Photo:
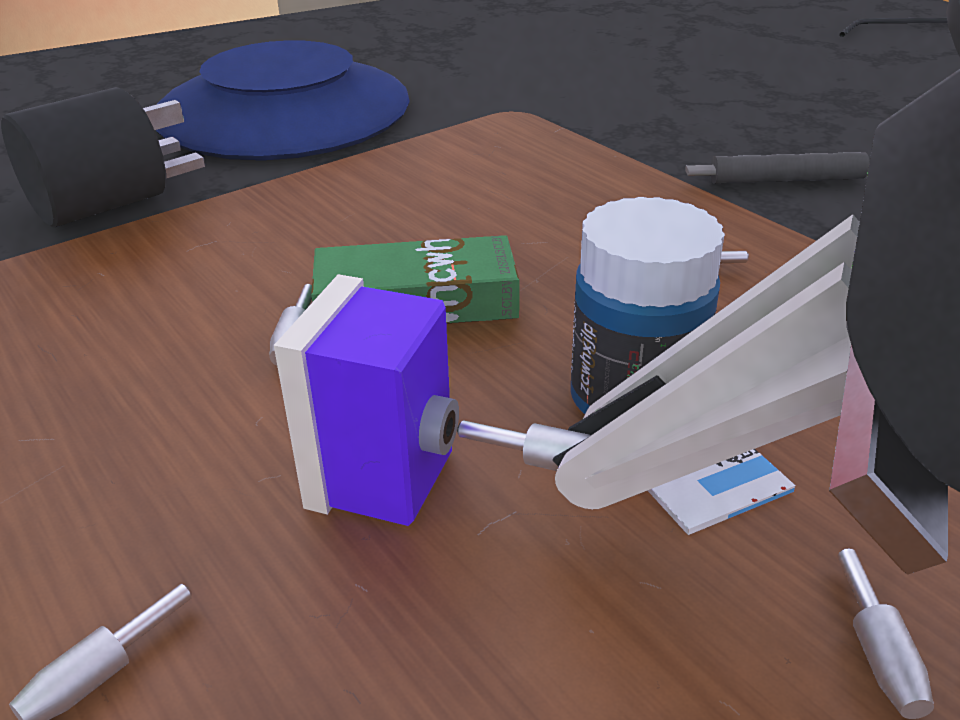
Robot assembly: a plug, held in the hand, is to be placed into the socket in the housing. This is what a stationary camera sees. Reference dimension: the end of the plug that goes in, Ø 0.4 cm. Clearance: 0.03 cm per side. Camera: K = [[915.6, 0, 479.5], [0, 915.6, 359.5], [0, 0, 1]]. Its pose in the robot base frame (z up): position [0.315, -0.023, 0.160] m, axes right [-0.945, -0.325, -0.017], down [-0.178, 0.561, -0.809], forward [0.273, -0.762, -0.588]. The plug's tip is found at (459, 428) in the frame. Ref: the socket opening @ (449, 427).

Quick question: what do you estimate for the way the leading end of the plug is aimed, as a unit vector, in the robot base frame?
[0.99, -0.11, -0.09]
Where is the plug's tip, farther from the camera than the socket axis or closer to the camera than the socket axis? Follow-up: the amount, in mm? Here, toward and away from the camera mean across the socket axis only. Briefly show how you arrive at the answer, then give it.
Leading end at (459, 428), socket at (449, 427)
Gap along the axis ≈ 2.1 mm
Pushed straight in, it lands at (451, 426)
Its miss has a component of 2.0 px farther from the camera
Scale that way ≈ 1.24 px/mm
Offset = 2.0 / 1.24 = 1.6 mm
Answer: 1.6 mm farther
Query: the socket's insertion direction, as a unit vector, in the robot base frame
[1.00, 0.00, 0.00]
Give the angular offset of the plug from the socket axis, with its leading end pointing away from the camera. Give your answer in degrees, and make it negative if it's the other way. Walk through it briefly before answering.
If it were straight, the plug would be seen about 74° from end-on
It's seen about 66° from end-on
Its back end leans 74 - 66 = 8° closer to the camera, so its leading end points farther from the camera
Answer: 8
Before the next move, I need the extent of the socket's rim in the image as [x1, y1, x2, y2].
[445, 417, 452, 436]
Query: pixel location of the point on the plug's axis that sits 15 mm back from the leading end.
(518, 441)
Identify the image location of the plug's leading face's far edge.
(462, 428)
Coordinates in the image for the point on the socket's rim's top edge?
(451, 417)
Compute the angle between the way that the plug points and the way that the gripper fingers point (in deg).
42
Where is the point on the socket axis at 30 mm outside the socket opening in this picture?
(575, 453)
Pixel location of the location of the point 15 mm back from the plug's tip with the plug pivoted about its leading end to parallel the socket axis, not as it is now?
(521, 441)
